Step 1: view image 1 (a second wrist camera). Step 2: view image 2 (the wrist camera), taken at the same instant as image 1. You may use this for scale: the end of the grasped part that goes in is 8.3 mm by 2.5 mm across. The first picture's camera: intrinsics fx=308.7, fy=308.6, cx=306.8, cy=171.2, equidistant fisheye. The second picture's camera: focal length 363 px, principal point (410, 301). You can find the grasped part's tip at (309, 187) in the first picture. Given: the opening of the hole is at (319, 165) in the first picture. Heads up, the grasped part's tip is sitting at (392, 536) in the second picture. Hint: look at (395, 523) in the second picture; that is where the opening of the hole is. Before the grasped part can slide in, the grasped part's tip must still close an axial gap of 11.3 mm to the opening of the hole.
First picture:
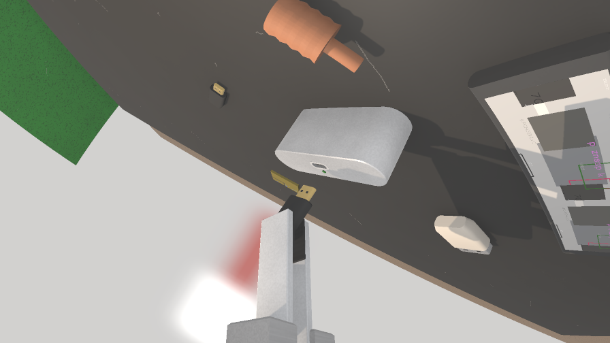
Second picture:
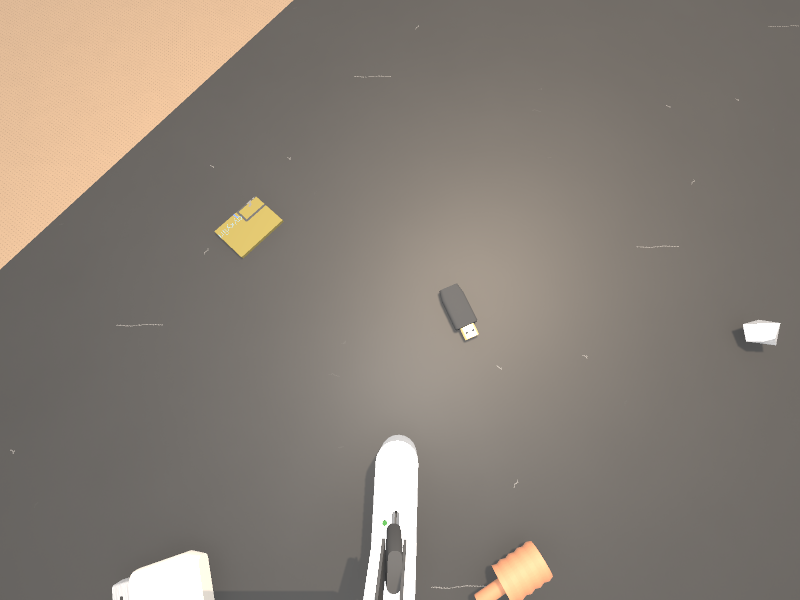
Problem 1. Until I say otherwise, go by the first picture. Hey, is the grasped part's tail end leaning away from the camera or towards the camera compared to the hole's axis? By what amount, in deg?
towards, 1°
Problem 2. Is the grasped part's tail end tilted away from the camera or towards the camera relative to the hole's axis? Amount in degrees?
towards, 1°
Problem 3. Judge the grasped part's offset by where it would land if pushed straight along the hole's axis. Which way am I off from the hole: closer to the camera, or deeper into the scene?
Closer to the camera.
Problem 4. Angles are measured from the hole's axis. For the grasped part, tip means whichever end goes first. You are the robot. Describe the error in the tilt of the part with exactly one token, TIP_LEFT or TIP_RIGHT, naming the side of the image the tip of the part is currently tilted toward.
TIP_RIGHT
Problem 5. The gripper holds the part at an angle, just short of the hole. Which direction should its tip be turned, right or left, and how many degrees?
Left, 3 degrees
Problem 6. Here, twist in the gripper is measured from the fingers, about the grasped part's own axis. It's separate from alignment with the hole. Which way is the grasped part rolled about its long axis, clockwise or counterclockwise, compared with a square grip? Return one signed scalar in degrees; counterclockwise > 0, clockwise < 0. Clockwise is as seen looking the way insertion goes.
0
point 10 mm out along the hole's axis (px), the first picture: (308, 183)
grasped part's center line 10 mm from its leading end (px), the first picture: (297, 205)
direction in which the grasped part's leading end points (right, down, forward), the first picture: [0.54, -0.78, 0.32]
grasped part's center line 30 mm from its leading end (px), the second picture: (394, 571)
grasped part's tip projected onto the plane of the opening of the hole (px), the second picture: (393, 527)
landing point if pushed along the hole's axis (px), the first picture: (322, 166)
